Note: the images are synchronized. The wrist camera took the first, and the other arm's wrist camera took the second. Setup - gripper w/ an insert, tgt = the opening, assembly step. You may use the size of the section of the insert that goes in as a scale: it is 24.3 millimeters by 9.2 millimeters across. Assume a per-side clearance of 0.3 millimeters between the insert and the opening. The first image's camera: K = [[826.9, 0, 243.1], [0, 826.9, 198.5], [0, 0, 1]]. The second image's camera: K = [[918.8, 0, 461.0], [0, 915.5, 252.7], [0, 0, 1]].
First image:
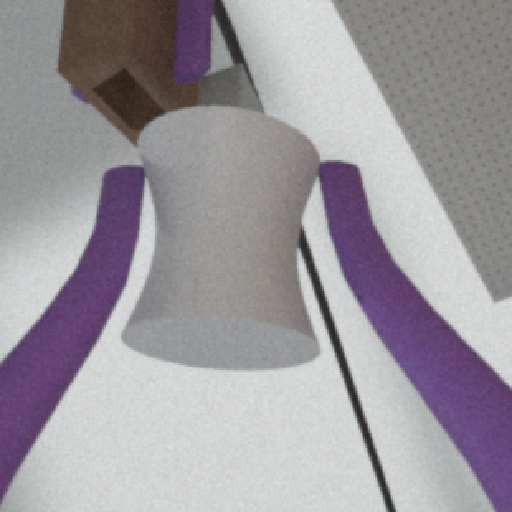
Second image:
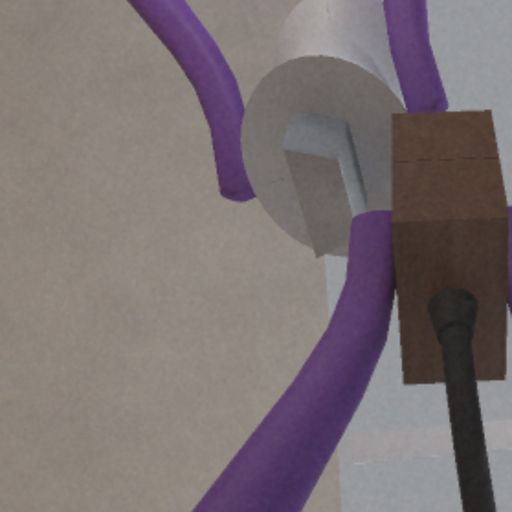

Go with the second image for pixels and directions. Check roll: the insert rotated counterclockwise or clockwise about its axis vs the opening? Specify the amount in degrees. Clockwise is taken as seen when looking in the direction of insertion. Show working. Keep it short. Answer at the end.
Across its tip, its midline runs from [300, 206] to [348, 199]
Matched to the opening, that would run from [299, 203] to [349, 202]
So it's rolled about 8° clockwise
Final answer: Clockwise, 8 degrees
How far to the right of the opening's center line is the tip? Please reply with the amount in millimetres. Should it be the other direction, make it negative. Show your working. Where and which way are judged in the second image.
Tip at [324, 202], opening at [444, 190]
Gap along the axis ≈ 1.2 mm
Pushed straight in, it lands at [324, 206]
Its miss has a component of 119.6 px left
Scale that way ≈ 5.73 px/mm
Offset = 119.6 / 5.73 = 20.9 mm
Final answer: -20.9
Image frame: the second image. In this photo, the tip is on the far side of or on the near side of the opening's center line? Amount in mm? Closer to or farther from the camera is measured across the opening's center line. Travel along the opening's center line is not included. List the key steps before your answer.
The second image: tip at [324, 202], opening at [444, 190]
The first image: tip at [233, 95], opening at [133, 106]
Let g be the gap along the axis, d the offset away from the second image's camera, and s the offset to the right in the second image
s ≈ -20.9 mm
In the second image it looks -0.5 mm out along the axis: 0.55 g - 0.83 d - 0.1 s = -0.5
In the first image it looks -3.6 mm out along the axis: 0.85 g + 0.44 d + 0.3 s = -3.6
Solving: g = 1.1 mm, d = 3.9 mm
Final answer: Far side, 3.9 mm
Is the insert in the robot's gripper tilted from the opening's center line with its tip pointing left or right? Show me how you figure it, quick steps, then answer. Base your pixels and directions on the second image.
Tip at [324, 202]
50 mm back along its center line: [353, 84]
If it were straight, that would be at [338, 75]
The difference has a component of 15.1 px right
At about 4.57 px/mm, that's 15.1 / 4.57 = 3.3 mm
Its rear end leans asin(3.3 / 50) = 4° that way, so its tip points left
Final answer: Left
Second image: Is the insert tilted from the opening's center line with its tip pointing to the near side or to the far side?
Near side
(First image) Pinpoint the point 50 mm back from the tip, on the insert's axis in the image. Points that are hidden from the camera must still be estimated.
[222, 346]
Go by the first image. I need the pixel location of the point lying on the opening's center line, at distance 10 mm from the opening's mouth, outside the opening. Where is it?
[131, 148]
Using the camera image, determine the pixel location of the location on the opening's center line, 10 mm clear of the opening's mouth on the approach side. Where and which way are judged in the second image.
[441, 160]
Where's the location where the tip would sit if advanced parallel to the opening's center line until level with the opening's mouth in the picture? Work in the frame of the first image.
[233, 90]
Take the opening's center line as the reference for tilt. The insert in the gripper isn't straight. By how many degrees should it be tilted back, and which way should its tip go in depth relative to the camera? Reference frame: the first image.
4°, tip away from the camera
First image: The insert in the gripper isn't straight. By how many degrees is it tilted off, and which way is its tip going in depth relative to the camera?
4°, tip toward the camera
